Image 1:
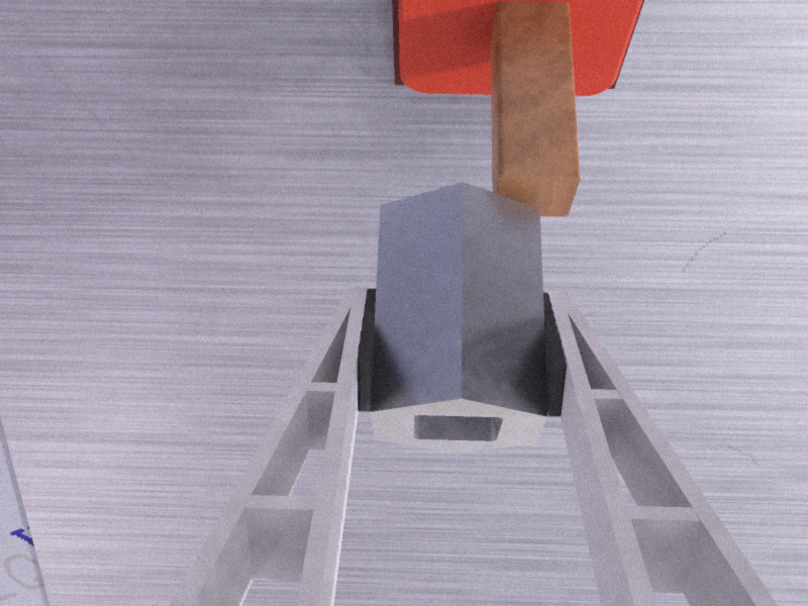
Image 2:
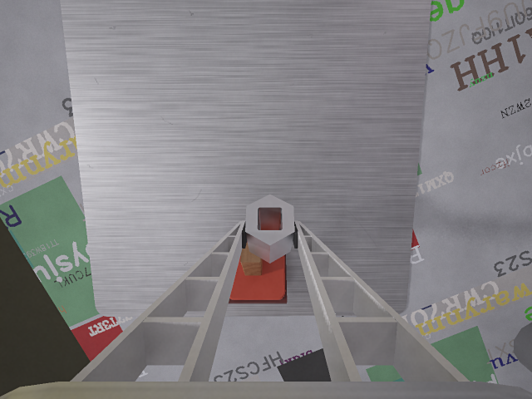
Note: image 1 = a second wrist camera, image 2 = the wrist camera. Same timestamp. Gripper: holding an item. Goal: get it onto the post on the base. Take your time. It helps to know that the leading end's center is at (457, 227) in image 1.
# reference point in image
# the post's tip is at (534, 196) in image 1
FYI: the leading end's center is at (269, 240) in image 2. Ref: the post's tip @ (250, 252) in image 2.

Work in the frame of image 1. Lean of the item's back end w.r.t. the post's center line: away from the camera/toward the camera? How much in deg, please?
1 degree toward
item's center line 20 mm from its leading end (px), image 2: (269, 228)
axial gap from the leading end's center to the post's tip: 2 mm
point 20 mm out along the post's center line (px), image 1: (538, 310)
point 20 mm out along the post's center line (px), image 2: (248, 241)

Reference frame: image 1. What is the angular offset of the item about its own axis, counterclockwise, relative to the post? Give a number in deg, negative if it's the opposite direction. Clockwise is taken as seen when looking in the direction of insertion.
0

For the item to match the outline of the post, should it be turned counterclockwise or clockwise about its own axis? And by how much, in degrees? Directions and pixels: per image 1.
0 degrees
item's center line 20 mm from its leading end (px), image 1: (457, 338)

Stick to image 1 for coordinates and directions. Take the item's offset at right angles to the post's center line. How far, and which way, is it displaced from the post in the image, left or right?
13 mm left
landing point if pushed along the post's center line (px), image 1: (457, 216)
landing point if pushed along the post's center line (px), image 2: (269, 241)

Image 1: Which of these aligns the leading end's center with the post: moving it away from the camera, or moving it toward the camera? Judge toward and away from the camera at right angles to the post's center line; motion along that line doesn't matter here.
toward

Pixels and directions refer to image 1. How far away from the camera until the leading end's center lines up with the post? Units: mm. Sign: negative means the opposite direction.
-6
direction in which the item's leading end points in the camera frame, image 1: [0.03, -0.91, 0.41]
